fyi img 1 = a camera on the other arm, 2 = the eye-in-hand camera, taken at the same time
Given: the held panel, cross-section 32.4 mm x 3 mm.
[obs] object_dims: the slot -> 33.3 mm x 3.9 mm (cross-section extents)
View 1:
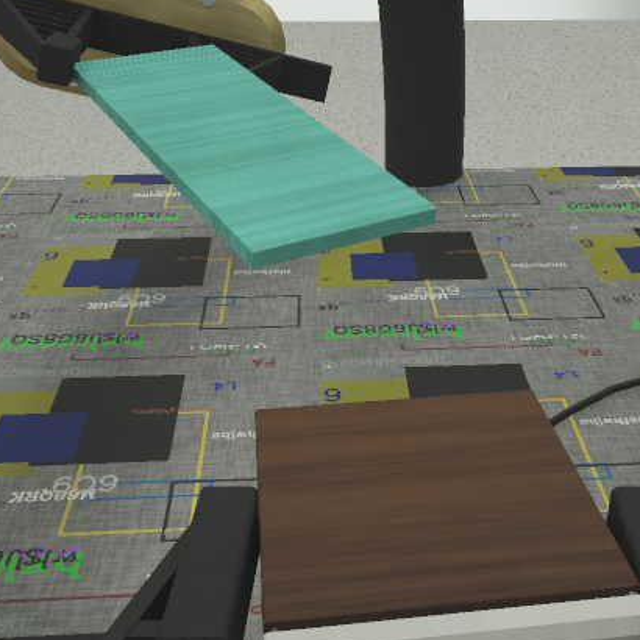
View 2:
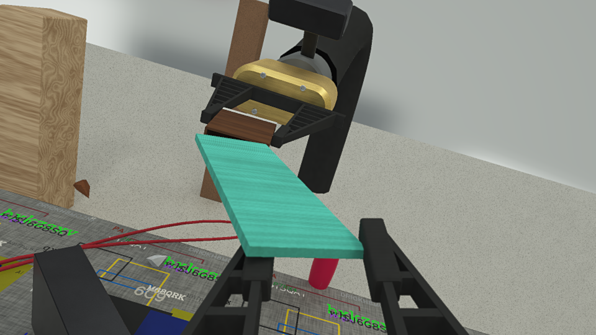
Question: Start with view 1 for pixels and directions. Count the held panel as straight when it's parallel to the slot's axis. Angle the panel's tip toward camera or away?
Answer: toward

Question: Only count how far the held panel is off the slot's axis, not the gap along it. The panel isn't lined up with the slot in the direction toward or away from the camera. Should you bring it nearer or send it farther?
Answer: Farther

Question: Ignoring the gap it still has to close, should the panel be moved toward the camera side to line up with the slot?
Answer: No

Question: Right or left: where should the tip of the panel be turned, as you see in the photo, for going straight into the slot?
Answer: left

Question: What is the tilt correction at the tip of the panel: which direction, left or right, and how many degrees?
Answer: Left, 20°

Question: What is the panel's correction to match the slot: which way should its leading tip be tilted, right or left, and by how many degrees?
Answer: Left, 20 degrees
